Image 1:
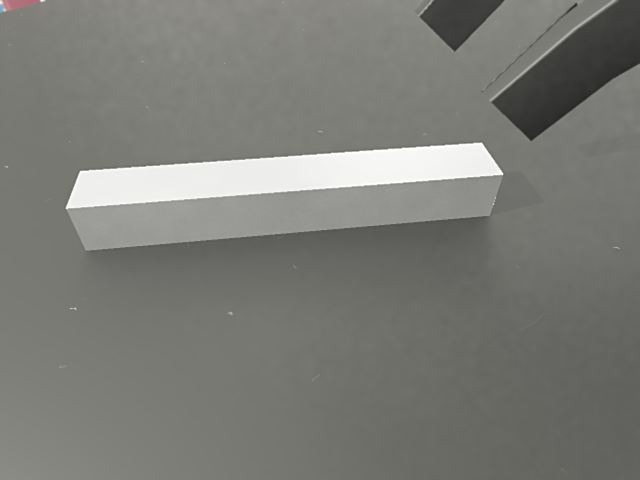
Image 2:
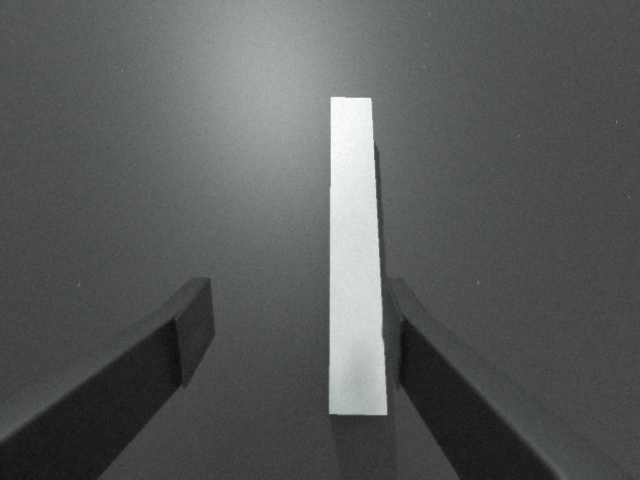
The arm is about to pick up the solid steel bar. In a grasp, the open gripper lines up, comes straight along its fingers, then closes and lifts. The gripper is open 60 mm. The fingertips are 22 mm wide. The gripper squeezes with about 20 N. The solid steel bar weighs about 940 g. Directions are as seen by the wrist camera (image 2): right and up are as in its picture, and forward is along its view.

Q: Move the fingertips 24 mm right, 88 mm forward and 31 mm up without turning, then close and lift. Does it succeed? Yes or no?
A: Yes

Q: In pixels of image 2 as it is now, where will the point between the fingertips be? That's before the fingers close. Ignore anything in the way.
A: (347, 227)

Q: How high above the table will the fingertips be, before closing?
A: 13 mm
